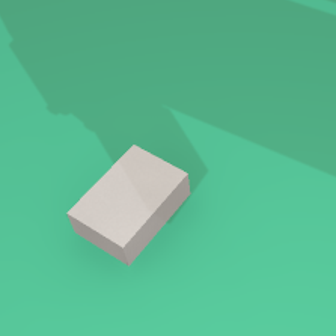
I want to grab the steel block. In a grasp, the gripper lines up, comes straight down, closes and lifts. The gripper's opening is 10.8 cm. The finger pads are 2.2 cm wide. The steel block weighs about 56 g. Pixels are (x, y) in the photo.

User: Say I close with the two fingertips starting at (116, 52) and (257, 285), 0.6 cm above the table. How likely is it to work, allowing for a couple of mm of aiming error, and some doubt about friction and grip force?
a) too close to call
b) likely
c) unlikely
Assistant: c
